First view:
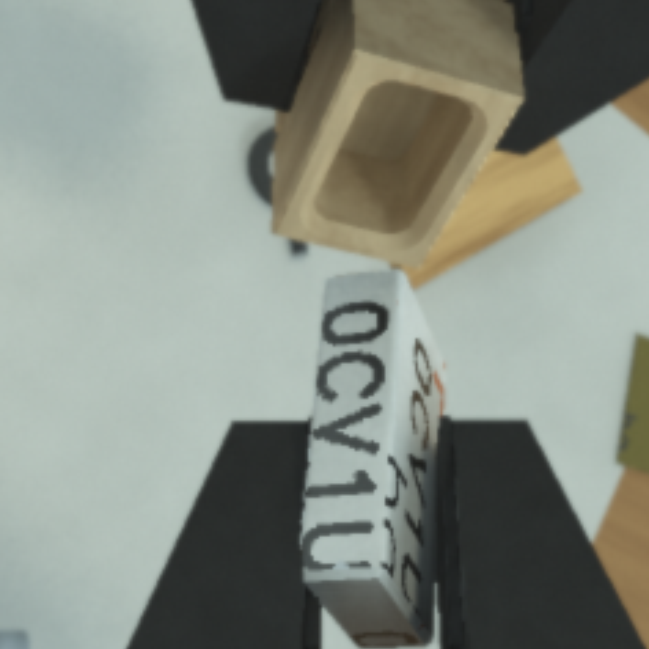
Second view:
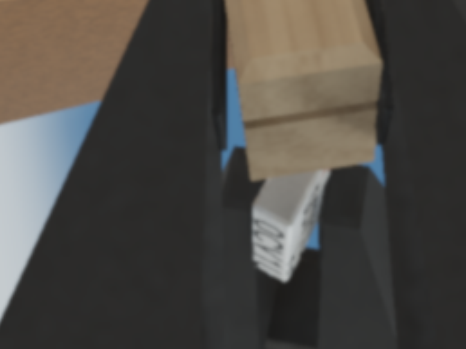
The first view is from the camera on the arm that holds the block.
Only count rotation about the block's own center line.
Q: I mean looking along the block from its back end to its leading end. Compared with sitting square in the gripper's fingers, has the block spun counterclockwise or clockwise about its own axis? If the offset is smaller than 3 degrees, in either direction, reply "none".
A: Counterclockwise

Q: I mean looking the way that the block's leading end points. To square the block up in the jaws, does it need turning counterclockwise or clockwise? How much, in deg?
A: 17 degrees clockwise
